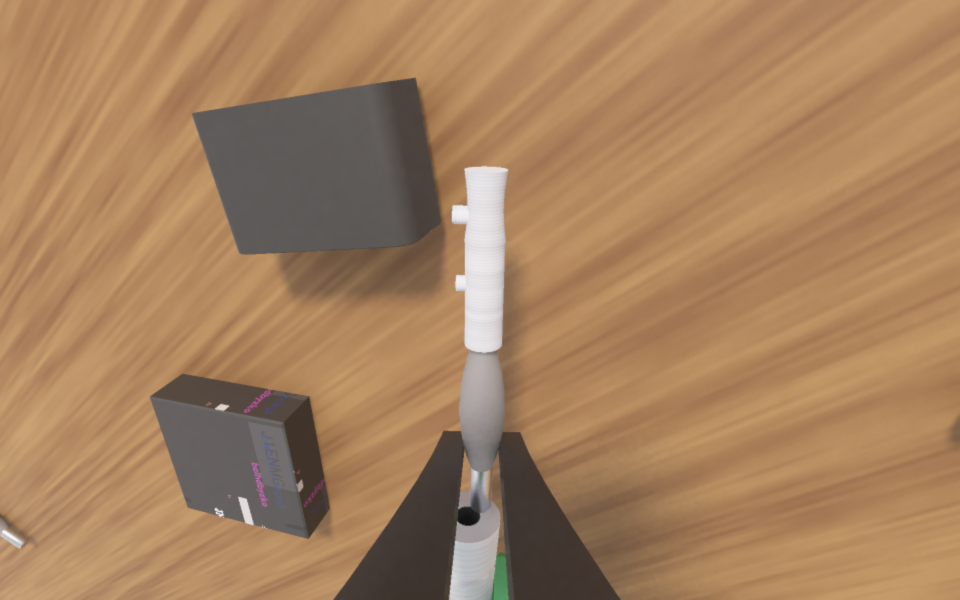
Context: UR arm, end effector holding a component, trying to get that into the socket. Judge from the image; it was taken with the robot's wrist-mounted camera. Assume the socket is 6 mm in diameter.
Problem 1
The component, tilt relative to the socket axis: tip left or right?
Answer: right

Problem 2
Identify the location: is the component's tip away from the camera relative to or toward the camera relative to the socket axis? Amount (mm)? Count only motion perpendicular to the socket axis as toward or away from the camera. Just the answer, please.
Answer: away, 3.2 mm

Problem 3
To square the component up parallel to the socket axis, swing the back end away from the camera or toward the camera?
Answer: toward

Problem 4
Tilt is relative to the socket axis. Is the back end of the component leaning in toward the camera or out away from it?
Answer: away

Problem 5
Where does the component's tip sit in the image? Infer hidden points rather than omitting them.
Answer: [480, 505]

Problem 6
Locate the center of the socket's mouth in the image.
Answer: [467, 515]

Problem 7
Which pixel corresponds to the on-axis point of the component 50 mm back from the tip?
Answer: [483, 316]

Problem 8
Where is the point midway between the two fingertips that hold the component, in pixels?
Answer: [481, 439]

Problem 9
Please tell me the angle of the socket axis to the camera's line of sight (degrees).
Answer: 44 deg

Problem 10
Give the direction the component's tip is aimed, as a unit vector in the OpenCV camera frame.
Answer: [-0.01, 0.93, 0.37]

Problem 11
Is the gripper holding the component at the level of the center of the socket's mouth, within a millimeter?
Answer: yes

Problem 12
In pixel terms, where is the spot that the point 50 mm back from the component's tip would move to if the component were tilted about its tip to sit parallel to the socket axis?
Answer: [496, 322]

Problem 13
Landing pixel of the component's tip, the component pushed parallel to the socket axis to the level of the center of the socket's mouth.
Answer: [480, 506]
